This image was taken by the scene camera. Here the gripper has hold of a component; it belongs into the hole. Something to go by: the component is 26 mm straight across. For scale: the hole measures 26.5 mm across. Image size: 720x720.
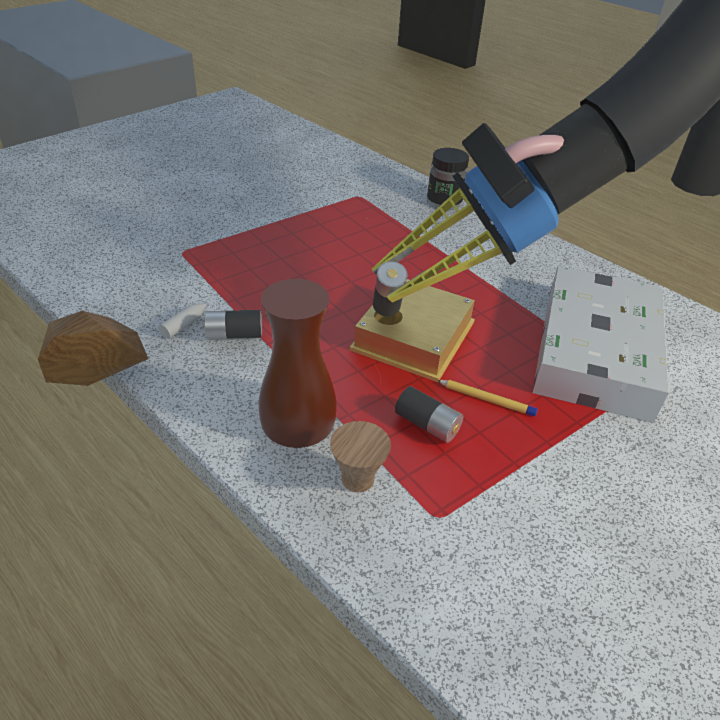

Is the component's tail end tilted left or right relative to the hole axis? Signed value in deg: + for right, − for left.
+2.8

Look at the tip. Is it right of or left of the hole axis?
Left

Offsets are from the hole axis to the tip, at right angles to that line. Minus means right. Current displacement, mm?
3 mm

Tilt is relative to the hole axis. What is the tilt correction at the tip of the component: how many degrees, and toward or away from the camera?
21.7° toward the camera
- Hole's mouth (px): (388,315)
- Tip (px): (386,304)
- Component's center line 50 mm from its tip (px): (392,273)
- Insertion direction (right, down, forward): [-0.05, 0.75, 0.66]
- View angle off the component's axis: 31.8°
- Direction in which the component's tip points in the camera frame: [-0.06, 0.45, 0.89]
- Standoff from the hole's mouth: 9 mm
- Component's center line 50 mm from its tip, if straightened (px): (390,258)
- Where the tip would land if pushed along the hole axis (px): (385,312)
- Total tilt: 21.9°
